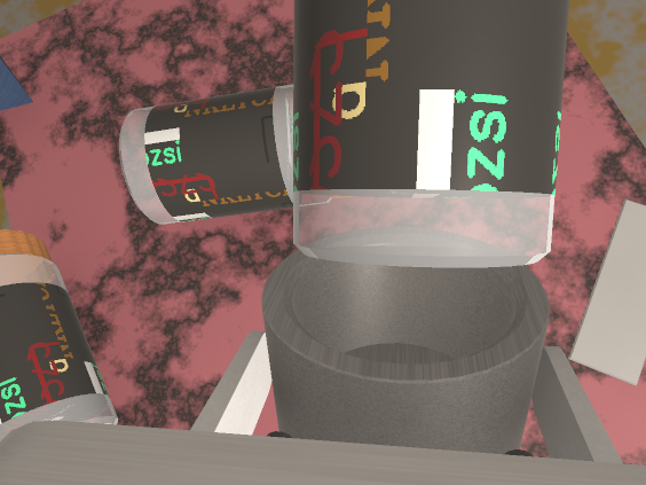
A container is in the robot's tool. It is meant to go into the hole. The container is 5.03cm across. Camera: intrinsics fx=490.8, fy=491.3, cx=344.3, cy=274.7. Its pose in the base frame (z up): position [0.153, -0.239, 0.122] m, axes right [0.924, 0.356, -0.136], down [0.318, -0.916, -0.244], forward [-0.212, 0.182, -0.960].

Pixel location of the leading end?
(416, 254)
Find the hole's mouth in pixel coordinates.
(401, 284)
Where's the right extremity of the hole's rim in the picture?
(515, 290)
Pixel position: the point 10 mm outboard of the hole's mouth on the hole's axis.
(403, 247)
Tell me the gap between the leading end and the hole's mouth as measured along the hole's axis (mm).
13.6 mm
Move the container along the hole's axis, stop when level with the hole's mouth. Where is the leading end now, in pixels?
(413, 309)
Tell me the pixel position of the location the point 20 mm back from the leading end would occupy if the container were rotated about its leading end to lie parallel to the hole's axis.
(422, 157)
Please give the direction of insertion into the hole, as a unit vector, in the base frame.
[0.19, -0.69, -0.70]
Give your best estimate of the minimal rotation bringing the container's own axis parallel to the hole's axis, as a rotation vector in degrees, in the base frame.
[22, 7, -1]
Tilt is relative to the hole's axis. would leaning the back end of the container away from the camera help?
no
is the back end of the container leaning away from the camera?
yes
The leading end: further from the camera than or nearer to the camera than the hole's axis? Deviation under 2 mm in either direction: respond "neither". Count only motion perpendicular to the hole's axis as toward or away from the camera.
Nearer
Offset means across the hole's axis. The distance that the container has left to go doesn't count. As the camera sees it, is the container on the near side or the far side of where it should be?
the near side
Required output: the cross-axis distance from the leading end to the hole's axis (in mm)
10.3 mm
